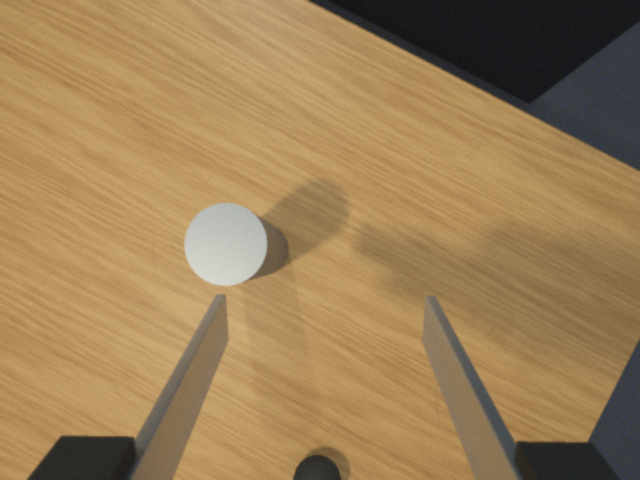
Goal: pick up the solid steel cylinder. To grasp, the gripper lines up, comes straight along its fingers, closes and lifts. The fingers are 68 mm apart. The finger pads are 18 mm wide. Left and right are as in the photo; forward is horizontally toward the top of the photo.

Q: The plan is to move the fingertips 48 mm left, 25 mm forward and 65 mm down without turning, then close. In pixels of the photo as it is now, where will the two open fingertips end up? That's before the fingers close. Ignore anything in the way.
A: [160, 250] and [297, 251]

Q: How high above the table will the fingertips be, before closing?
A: 94 mm

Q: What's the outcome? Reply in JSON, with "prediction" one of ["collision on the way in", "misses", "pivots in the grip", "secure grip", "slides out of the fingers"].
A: {"prediction": "secure grip"}

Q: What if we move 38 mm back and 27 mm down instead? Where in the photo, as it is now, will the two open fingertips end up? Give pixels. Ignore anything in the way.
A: [241, 402] and [409, 404]
